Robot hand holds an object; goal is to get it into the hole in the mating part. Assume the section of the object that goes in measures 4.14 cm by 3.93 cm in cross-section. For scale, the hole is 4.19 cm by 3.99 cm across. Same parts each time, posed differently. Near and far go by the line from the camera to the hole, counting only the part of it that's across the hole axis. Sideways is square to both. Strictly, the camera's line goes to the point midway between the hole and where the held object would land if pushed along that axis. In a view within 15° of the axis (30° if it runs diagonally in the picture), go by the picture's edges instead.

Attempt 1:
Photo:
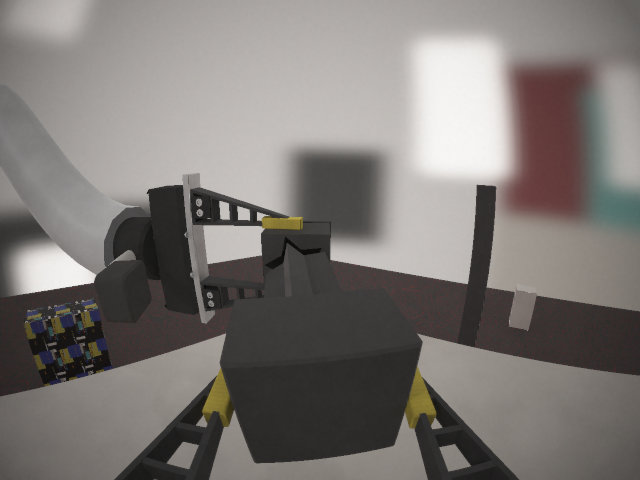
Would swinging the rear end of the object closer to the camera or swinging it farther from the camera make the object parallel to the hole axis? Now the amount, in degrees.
0°
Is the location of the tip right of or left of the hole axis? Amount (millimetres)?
Right, 3 mm
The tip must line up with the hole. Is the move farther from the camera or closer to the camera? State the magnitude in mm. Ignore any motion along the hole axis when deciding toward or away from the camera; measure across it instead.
0 mm
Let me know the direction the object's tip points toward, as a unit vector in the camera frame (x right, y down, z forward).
[-0.13, -0.32, 0.94]

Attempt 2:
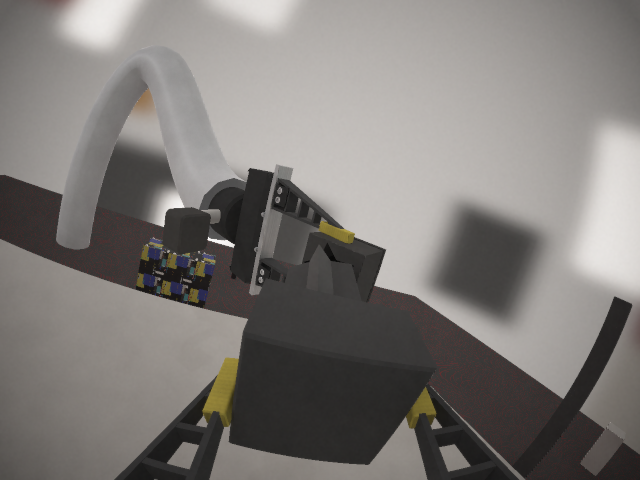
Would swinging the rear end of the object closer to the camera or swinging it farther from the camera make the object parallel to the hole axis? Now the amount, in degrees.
Farther, 27°
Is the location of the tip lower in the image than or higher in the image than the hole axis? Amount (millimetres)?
0 mm
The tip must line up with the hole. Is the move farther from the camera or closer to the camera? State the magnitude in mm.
Farther, 3 mm
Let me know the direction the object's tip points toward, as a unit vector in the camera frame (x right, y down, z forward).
[0.01, -0.30, 0.95]

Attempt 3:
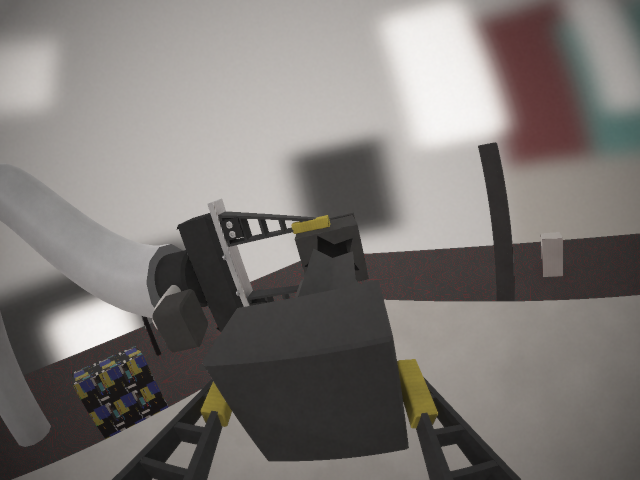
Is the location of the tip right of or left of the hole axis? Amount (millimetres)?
Left, 2 mm
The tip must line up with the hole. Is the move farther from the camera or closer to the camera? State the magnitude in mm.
Closer, 2 mm
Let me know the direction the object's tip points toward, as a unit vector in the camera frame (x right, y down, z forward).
[0.08, -0.30, 0.95]

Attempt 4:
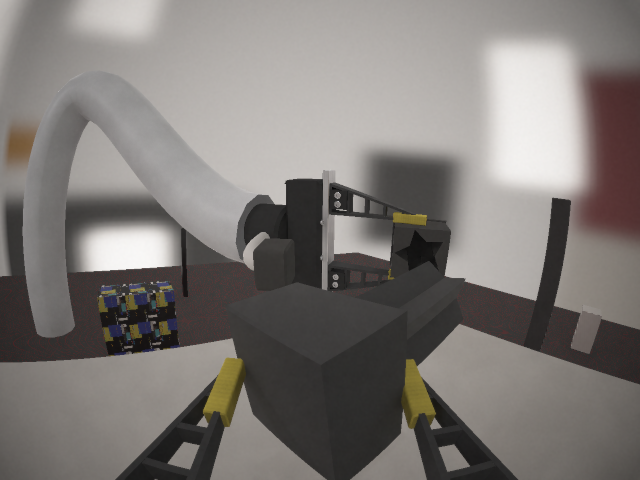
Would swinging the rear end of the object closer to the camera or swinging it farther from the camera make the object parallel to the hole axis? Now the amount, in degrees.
Farther, 14°
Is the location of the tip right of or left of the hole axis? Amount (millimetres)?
Right, 6 mm
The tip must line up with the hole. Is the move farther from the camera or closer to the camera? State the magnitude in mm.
Closer, 5 mm
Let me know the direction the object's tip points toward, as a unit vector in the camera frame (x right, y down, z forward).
[0.75, -0.19, 0.64]

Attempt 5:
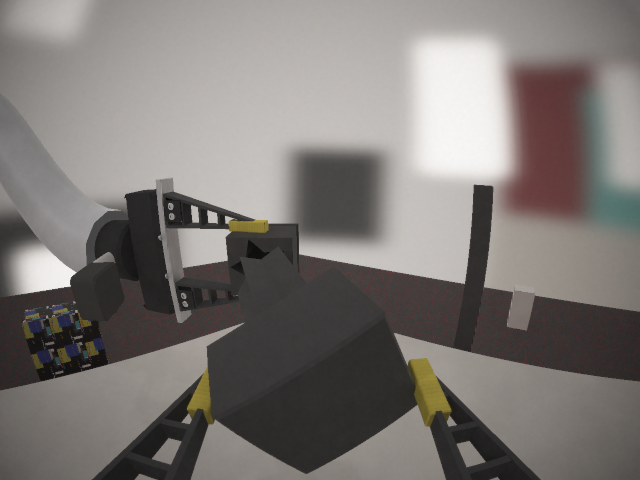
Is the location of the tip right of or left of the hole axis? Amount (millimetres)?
Right, 6 mm
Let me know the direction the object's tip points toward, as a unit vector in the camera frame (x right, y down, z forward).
[-0.35, -0.30, 0.89]

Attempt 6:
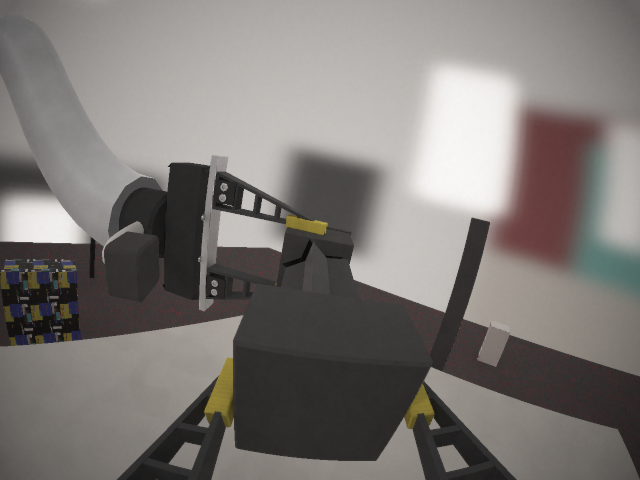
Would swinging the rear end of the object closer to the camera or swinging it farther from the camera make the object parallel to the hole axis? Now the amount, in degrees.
Closer, 2°
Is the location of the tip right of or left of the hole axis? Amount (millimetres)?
Right, 3 mm
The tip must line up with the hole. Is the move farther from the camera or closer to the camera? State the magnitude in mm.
0 mm
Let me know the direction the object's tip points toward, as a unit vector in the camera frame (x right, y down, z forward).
[-0.01, -0.31, 0.95]

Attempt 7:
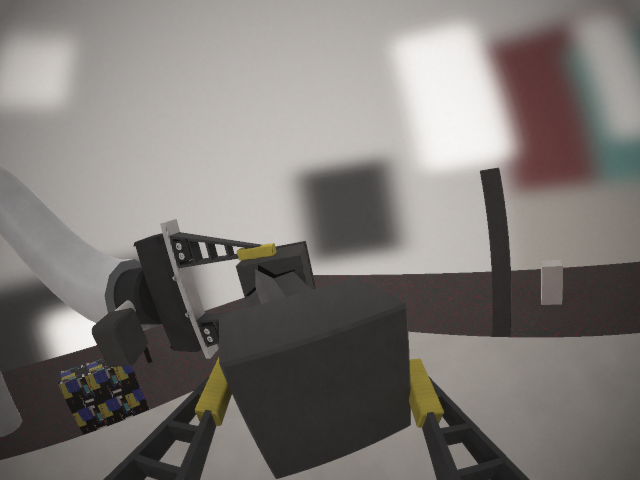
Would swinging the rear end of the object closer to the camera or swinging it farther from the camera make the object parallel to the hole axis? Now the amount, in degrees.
Farther, 13°
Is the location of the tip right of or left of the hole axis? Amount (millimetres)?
0 mm
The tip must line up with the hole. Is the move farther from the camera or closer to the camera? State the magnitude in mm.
0 mm
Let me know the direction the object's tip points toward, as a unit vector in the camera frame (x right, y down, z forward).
[-0.32, -0.14, 0.94]
